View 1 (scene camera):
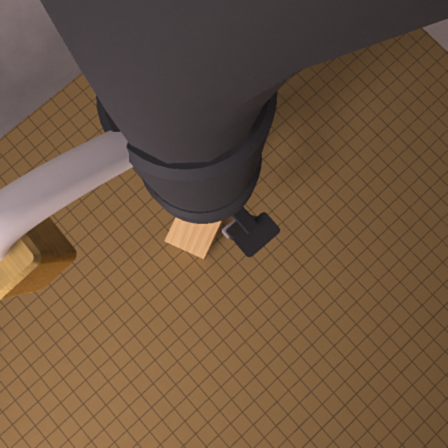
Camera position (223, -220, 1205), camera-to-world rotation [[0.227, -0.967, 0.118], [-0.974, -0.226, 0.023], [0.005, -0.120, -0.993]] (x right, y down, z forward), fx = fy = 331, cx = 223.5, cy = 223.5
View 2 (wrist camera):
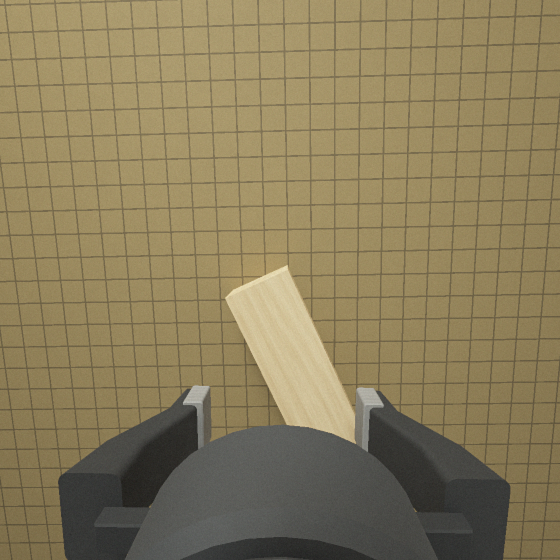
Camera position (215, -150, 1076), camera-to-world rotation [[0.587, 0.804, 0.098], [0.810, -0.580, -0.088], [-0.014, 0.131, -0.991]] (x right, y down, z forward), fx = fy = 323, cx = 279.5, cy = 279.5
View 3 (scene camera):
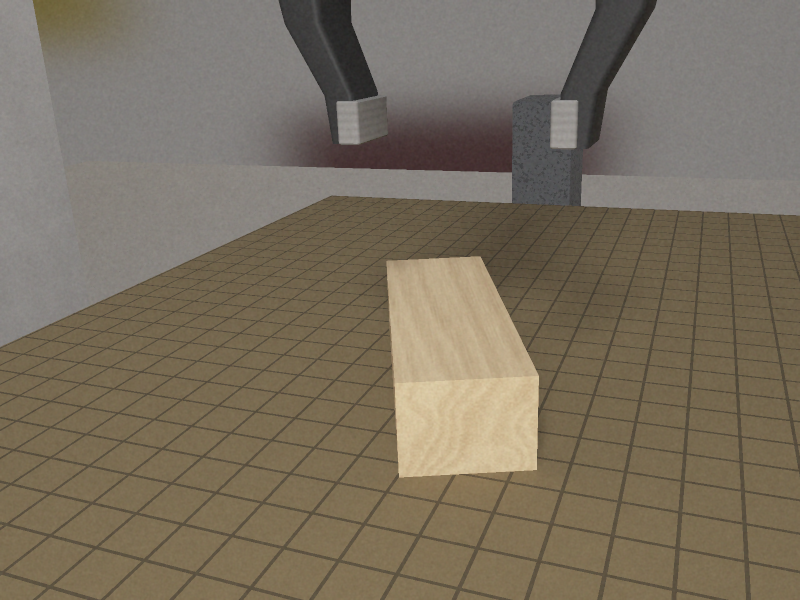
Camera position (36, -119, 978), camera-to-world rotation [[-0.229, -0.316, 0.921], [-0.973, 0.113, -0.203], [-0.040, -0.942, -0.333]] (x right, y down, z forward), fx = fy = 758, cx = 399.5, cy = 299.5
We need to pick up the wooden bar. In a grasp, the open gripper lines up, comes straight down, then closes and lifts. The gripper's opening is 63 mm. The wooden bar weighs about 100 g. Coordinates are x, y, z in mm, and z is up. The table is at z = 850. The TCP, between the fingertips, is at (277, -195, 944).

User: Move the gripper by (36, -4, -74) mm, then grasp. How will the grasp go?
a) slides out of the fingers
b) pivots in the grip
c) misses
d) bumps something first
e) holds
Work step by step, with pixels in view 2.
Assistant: Open fingertips: (263, 396) and (356, 397)
Their height above the table: 20 mm
Way in: clear.
The fingers overlap it by 12 mm from their tips.
Width at the pads: 55 mm
Once gripped, the pads press on it about 10° from head-on.
Weight: about 100 g
Center of mass: (297, 364), 23 mm horizontally from the middle of where it's gripped
The pads can hold that.
Answer: e

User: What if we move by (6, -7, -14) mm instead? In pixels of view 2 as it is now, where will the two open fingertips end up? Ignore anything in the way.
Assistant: (213, 413) and (343, 415)

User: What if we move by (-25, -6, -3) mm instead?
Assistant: (168, 371) and (310, 372)

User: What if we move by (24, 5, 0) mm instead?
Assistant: (253, 447) and (395, 449)

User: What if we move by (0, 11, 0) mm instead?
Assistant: (230, 398) and (375, 400)

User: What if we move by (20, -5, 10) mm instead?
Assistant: (226, 467) and (378, 469)

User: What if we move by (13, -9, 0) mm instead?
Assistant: (214, 445) and (356, 447)

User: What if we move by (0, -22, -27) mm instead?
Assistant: (190, 407) and (309, 409)

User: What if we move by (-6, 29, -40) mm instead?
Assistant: (262, 335) and (376, 337)
